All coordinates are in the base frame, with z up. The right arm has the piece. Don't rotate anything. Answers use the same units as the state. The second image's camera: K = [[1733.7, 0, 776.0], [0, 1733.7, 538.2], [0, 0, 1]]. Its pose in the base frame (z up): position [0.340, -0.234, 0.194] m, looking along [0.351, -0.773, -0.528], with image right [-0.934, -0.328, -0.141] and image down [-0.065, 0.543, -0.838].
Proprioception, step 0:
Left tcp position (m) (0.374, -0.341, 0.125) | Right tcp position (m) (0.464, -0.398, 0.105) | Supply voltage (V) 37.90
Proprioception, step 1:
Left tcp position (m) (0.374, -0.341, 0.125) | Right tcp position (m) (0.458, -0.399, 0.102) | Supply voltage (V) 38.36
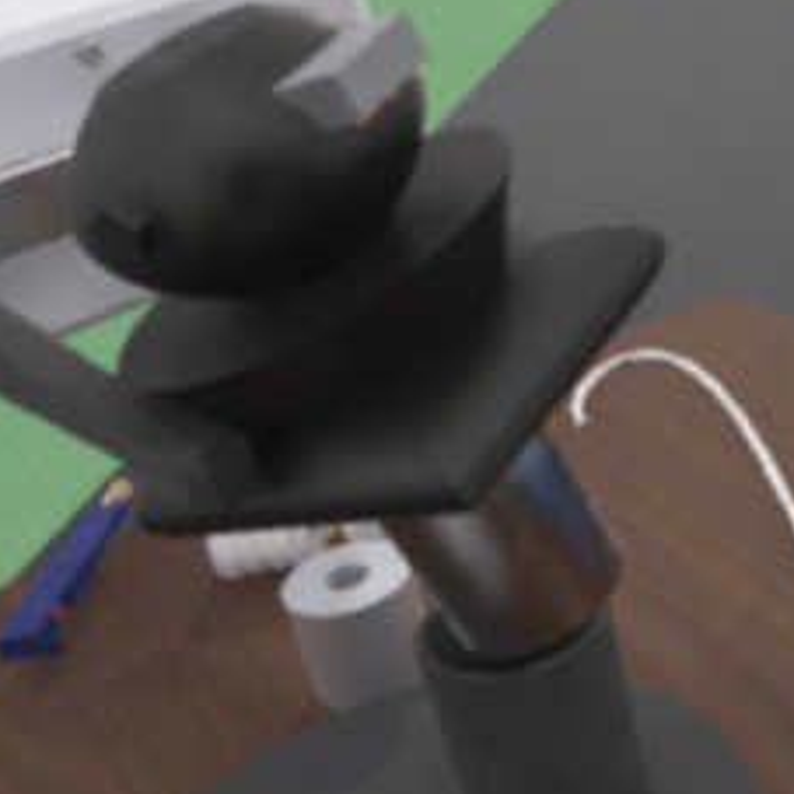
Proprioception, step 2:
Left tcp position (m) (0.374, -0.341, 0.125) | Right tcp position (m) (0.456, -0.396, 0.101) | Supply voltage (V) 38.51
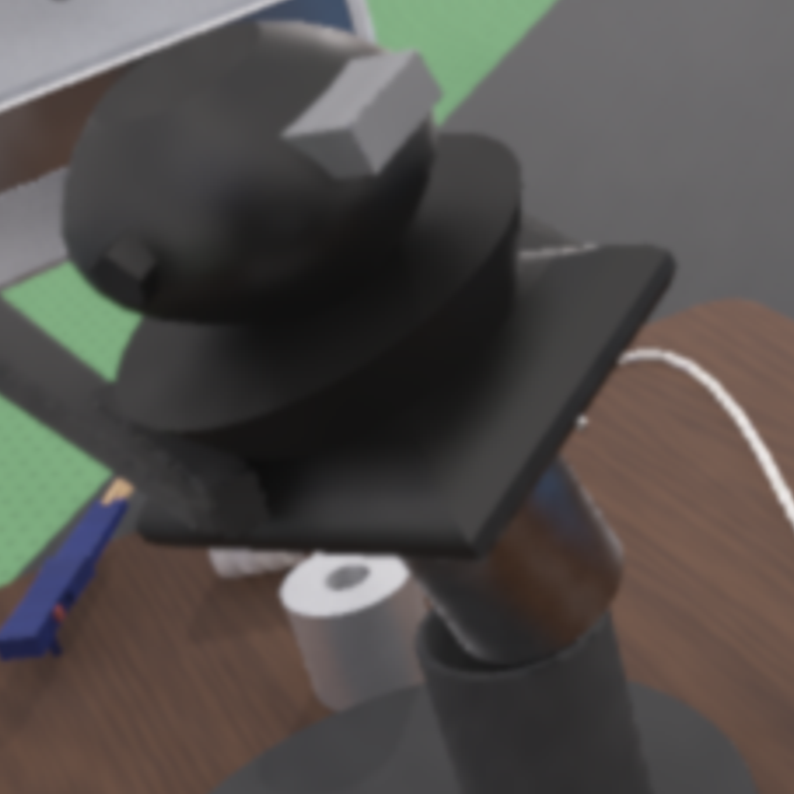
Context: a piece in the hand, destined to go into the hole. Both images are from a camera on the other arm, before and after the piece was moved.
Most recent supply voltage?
38.51 V

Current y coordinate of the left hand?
-0.341

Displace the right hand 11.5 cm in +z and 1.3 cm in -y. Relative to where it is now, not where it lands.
(0.000, -0.013, 0.115)

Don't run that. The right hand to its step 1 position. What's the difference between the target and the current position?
(0.002, -0.003, 0.001)
